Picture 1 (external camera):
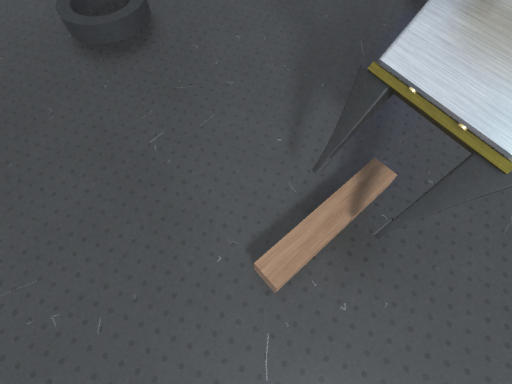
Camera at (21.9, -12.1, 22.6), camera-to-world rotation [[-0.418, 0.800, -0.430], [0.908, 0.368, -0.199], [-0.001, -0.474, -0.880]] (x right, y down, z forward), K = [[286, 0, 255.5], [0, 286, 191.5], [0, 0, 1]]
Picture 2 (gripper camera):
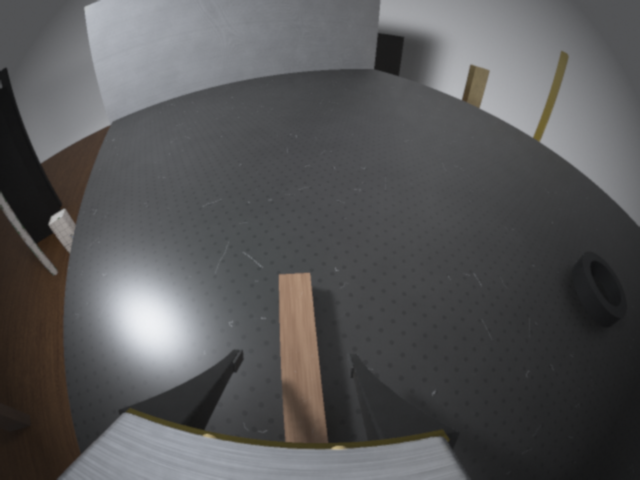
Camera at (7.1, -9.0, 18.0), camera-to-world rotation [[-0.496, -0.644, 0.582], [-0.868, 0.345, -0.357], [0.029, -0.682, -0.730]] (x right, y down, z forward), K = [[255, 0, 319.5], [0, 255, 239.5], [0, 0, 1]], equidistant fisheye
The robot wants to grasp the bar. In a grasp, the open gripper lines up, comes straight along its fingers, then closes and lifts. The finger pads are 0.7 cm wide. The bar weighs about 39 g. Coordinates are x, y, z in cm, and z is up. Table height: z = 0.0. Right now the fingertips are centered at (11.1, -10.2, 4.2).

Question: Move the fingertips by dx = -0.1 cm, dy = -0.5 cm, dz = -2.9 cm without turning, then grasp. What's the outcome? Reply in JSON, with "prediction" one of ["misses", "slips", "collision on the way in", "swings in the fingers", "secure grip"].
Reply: {"prediction": "secure grip"}
